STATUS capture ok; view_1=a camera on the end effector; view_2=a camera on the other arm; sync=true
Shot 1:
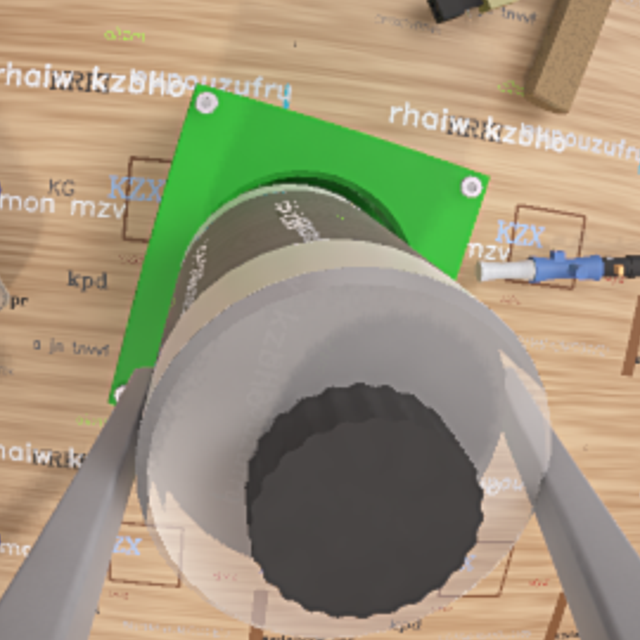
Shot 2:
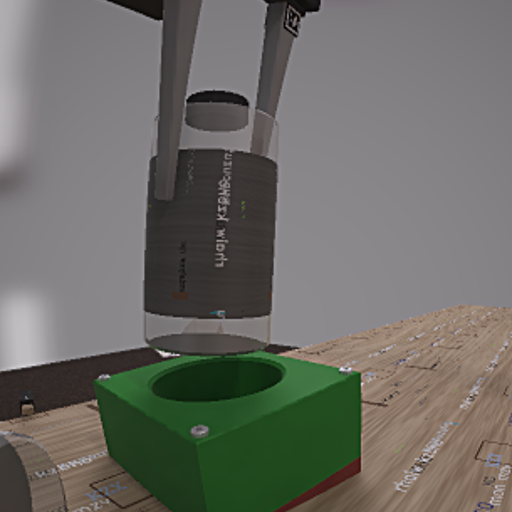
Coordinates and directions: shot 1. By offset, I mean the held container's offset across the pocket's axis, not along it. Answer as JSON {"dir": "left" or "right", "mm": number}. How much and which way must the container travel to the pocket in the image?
{"dir": "right", "mm": 4}
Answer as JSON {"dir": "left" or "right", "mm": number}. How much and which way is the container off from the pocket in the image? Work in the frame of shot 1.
{"dir": "left", "mm": 4}
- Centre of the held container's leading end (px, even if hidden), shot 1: [287, 292]
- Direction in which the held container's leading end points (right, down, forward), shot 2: [-0.04, 0.99, 0.16]
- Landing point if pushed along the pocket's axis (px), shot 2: [210, 377]
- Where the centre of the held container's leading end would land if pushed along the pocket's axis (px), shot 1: [289, 282]
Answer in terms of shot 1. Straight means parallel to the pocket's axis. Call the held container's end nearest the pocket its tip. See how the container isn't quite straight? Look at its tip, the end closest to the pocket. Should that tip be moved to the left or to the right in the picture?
Right
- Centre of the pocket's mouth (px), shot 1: [301, 286]
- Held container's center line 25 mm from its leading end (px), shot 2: [207, 294]
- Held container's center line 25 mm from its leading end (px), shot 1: [296, 316]
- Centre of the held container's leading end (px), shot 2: [206, 343]
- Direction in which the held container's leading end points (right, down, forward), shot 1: [-0.11, -0.29, 0.95]
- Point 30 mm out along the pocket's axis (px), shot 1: [300, 303]
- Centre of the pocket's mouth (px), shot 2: [216, 375]
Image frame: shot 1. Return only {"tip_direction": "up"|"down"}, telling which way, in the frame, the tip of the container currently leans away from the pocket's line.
{"tip_direction": "up"}
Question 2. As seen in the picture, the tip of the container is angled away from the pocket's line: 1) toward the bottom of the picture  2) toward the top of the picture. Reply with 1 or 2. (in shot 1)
2
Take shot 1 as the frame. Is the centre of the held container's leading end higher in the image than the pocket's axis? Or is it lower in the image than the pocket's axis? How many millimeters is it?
1 mm higher
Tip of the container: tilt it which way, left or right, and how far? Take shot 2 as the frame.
7° to the right
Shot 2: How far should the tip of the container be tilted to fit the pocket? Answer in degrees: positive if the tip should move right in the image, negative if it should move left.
+7°
